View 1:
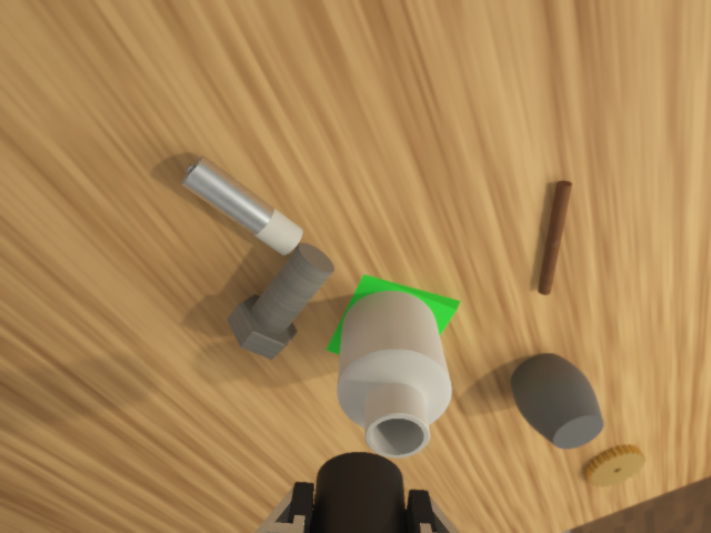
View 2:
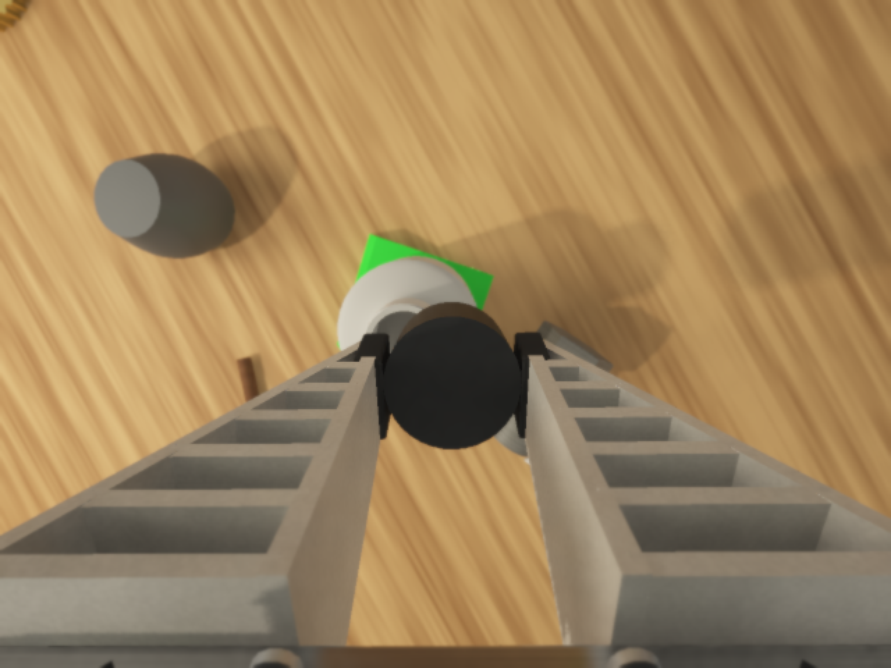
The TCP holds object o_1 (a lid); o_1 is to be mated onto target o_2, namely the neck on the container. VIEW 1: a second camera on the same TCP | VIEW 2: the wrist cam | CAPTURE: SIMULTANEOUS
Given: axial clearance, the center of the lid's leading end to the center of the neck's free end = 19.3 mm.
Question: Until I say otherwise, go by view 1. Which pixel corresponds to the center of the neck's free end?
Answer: [397, 437]
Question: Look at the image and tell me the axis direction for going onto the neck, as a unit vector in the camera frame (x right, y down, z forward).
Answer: [0.02, -0.48, 0.88]
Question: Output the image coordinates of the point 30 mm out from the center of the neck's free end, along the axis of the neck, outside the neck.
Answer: [402, 513]
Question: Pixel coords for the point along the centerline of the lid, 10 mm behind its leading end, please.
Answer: [359, 508]
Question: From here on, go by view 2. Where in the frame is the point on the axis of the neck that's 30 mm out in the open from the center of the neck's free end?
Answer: [394, 367]
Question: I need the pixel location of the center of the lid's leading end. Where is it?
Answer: [451, 357]
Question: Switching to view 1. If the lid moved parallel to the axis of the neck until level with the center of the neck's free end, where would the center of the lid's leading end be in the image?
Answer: [360, 434]
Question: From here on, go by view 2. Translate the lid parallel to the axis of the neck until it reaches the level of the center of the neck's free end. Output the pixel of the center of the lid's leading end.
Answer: [451, 343]
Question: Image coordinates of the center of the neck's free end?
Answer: [404, 344]
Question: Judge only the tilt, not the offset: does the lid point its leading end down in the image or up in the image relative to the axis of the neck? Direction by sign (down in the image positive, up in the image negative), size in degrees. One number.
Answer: 0
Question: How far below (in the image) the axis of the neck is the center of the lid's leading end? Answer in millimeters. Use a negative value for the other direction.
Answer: 0
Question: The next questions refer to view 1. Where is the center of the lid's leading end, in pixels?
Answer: [359, 480]
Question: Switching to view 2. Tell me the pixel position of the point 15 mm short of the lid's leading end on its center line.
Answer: [451, 371]
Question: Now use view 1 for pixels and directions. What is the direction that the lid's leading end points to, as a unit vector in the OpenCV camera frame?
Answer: [0.02, -0.47, 0.88]
